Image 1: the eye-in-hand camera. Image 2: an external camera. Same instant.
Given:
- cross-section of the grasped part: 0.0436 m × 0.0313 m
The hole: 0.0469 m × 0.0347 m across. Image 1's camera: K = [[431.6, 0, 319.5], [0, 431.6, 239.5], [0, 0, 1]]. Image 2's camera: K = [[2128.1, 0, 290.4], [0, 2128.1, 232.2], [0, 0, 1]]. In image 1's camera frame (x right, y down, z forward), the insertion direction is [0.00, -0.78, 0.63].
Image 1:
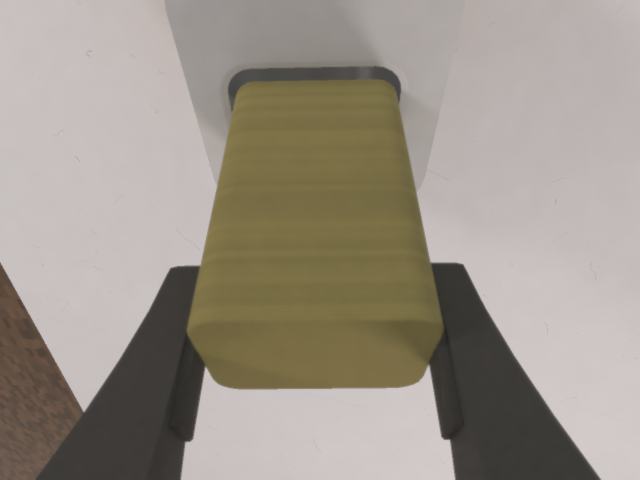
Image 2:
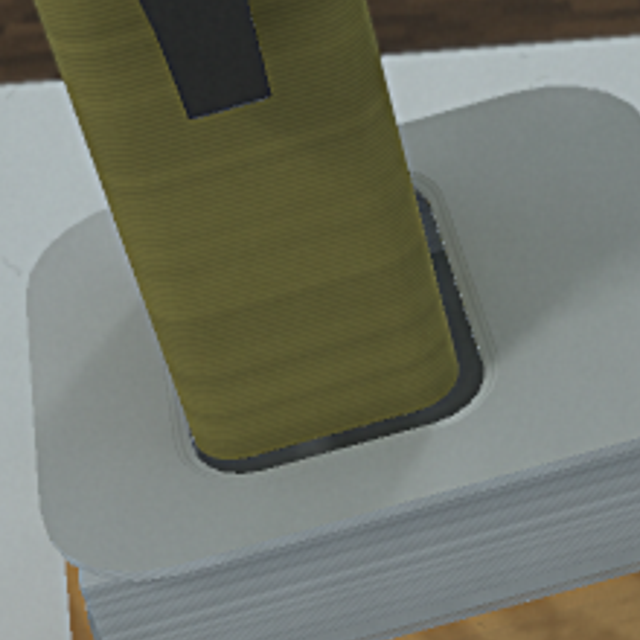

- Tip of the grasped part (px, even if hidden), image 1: (317, 128)
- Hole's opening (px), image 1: (315, 125)
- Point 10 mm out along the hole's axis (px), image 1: (315, 147)
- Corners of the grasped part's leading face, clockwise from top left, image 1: (234, 82), (397, 79), (385, 167), (251, 169)
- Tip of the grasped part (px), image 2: (305, 317)
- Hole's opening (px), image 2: (315, 313)
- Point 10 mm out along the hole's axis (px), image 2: (296, 250)
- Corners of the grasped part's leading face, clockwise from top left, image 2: (167, 246), (395, 183), (463, 398), (203, 470)
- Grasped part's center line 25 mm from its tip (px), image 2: (255, 153)
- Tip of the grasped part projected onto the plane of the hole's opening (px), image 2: (306, 318)
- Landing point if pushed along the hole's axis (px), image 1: (317, 128)
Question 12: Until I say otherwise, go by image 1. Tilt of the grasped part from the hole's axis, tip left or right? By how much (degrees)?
0°
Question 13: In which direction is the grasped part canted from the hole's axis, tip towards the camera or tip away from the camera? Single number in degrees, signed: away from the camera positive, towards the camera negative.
0
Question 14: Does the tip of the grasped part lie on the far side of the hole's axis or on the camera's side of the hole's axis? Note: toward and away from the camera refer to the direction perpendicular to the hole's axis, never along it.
Far side
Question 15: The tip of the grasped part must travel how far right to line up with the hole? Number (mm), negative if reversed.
-0.5
